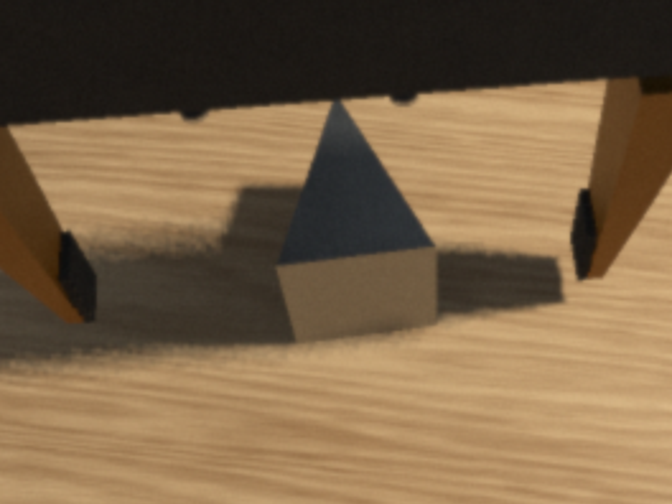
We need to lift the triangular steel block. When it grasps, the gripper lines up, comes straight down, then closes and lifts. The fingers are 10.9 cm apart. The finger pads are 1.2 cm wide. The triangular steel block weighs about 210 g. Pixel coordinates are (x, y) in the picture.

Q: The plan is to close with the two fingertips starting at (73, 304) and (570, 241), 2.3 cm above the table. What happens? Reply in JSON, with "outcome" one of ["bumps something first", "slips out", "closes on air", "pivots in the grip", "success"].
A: {"outcome": "success"}
